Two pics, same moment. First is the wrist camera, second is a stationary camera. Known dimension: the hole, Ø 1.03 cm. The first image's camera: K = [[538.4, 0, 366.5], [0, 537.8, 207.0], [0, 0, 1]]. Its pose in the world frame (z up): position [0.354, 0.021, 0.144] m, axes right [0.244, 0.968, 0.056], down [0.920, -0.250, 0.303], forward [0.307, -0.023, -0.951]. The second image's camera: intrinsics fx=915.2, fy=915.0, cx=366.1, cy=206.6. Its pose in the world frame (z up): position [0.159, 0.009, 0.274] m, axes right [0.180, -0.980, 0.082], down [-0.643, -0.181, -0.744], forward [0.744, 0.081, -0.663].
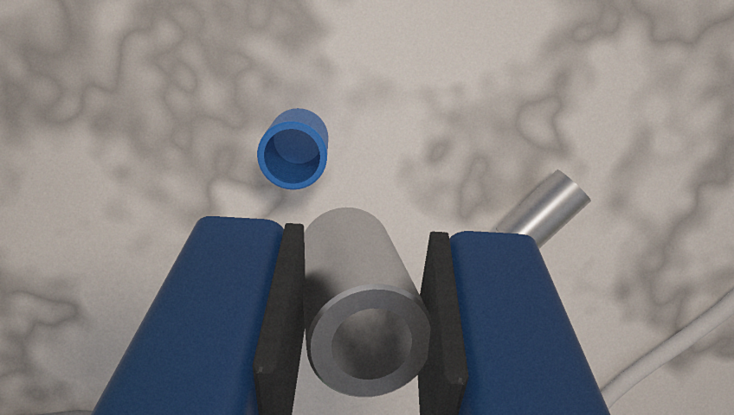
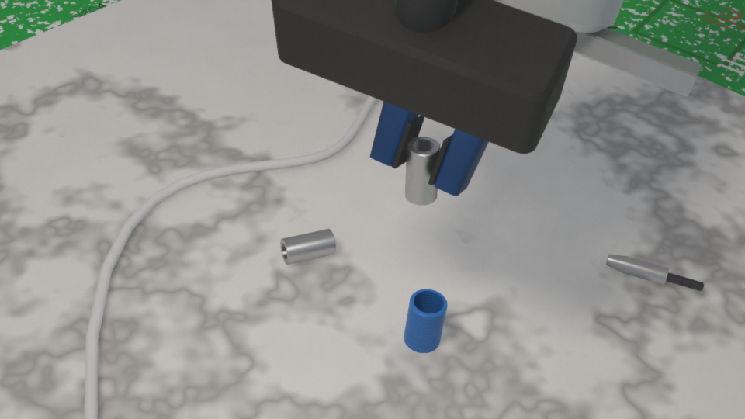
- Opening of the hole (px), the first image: (292, 156)
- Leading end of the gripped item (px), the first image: (345, 250)
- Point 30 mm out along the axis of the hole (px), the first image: (274, 205)
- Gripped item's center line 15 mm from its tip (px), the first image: (364, 319)
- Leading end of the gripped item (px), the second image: (421, 195)
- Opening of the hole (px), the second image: (428, 302)
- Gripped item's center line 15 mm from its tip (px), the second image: (423, 156)
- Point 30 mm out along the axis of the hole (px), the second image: (440, 238)
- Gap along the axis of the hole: 43.2 mm
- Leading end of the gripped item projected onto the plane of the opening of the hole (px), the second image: (405, 290)
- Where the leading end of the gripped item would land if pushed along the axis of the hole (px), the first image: (341, 162)

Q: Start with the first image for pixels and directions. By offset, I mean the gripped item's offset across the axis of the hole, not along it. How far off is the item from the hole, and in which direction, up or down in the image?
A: 1.2 mm down

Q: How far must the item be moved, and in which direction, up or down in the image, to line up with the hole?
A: 1.2 mm up
